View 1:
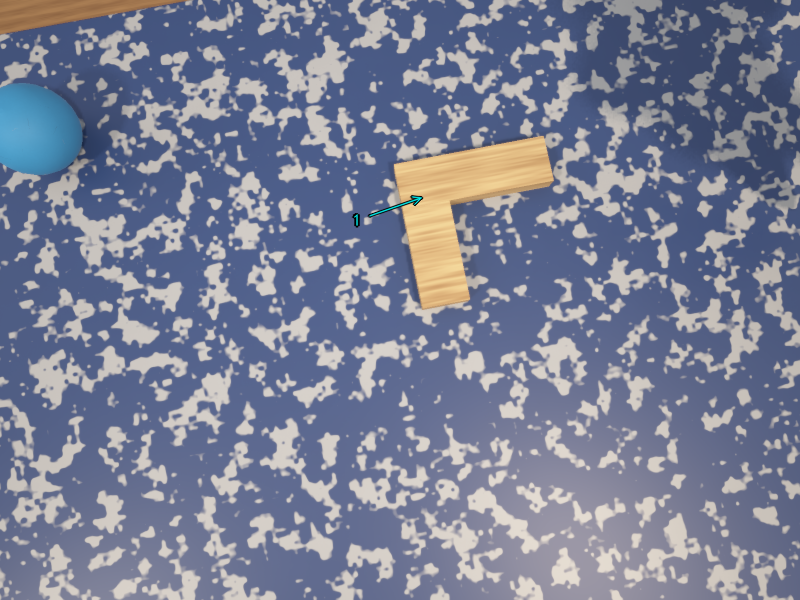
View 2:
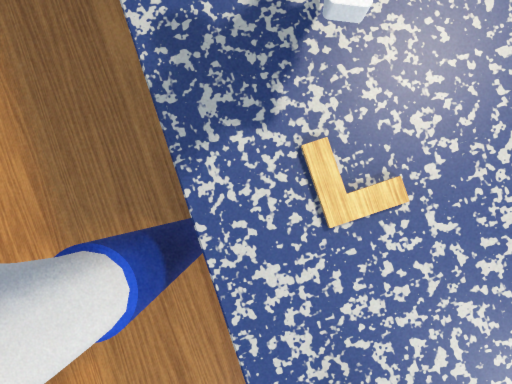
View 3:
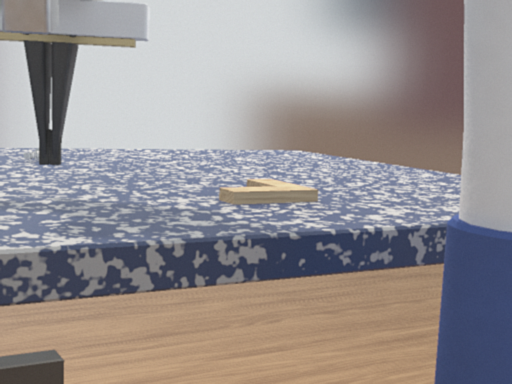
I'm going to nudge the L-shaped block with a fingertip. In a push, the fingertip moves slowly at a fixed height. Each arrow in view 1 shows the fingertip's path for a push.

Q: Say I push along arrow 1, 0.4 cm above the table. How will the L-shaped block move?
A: It slides, and turns clockwise by about 15° (seen from above).
